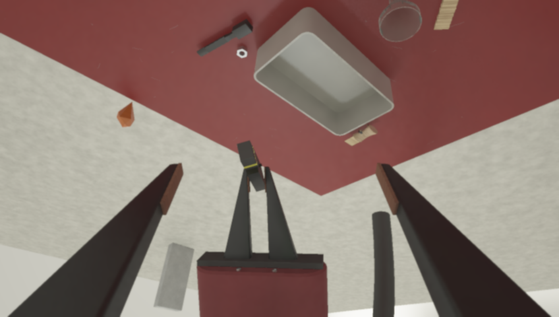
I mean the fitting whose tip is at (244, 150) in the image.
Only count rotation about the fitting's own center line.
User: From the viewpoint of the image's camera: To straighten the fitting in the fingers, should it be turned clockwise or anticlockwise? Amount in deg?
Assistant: clockwise, 17°
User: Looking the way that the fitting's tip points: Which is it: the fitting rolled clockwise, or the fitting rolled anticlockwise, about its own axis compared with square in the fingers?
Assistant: clockwise
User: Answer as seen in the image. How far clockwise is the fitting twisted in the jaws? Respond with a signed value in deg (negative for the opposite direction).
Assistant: -17
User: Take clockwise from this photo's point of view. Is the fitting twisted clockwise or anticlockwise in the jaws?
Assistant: anticlockwise
